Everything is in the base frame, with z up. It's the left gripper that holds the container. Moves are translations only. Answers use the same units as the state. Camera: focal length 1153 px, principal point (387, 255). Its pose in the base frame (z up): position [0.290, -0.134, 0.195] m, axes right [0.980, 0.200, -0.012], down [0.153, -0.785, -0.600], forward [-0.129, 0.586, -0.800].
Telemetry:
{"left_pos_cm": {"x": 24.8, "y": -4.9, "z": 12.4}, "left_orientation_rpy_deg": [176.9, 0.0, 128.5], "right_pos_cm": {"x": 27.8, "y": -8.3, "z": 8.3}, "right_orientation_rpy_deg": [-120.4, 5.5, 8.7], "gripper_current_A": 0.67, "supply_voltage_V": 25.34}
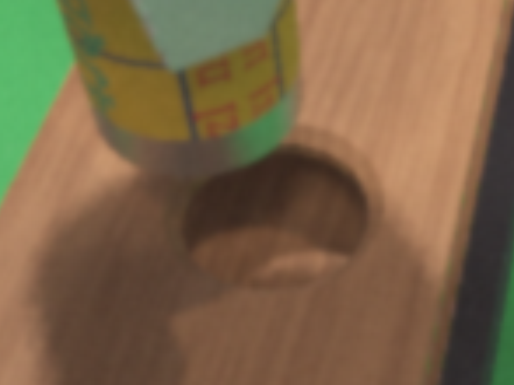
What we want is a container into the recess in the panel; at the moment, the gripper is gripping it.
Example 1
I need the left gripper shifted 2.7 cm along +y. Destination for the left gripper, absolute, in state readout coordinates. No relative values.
{"x": 24.8, "y": -2.2, "z": 12.4}
